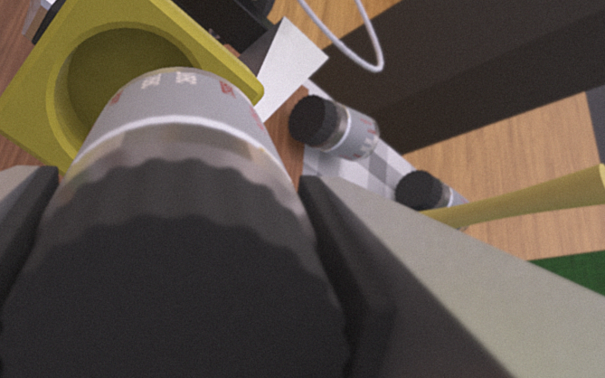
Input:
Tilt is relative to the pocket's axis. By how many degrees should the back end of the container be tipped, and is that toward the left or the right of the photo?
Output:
3.1°, toward the right.
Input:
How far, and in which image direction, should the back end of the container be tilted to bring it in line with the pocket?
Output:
3.1° to the right
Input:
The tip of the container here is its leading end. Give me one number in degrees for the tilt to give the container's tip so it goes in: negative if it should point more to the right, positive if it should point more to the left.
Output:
+3.1°
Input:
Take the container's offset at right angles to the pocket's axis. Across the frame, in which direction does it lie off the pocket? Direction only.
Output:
right
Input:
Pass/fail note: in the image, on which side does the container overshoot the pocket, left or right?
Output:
Right
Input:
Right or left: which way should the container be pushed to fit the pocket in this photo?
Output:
It should be pushed to the left.
